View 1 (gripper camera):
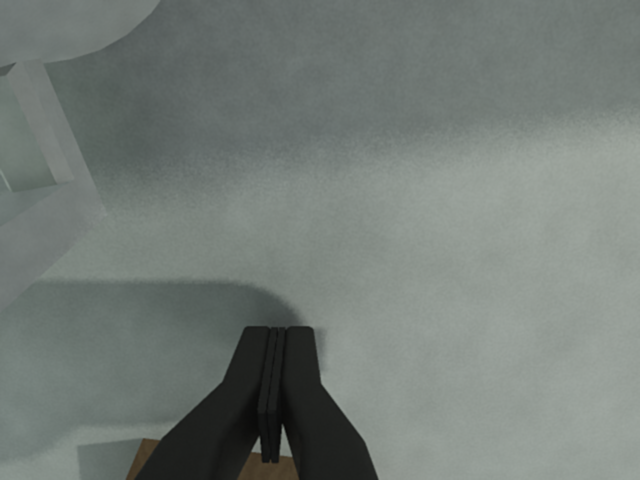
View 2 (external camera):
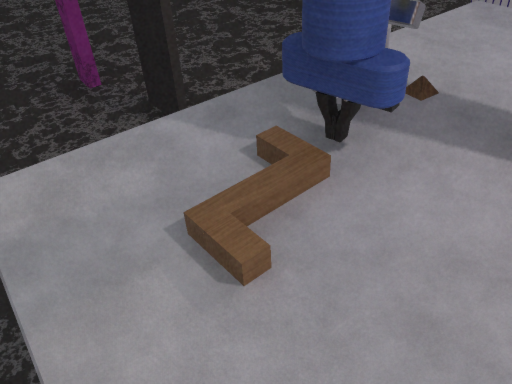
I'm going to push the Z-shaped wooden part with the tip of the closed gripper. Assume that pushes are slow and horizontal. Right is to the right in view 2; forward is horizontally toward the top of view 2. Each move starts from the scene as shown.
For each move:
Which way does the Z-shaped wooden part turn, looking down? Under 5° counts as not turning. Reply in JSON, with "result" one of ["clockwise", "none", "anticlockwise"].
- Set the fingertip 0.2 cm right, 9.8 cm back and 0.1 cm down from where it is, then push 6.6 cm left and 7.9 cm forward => {"result": "anticlockwise"}
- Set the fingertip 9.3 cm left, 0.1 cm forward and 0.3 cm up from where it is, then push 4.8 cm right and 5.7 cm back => {"result": "clockwise"}
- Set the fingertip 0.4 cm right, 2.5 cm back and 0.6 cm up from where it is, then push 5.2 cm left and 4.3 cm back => {"result": "none"}
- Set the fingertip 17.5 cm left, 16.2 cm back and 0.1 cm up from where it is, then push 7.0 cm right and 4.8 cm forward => {"result": "none"}
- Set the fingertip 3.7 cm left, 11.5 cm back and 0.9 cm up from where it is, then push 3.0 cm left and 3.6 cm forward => {"result": "anticlockwise"}
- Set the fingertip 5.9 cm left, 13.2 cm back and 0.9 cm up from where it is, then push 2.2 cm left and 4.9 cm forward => {"result": "none"}
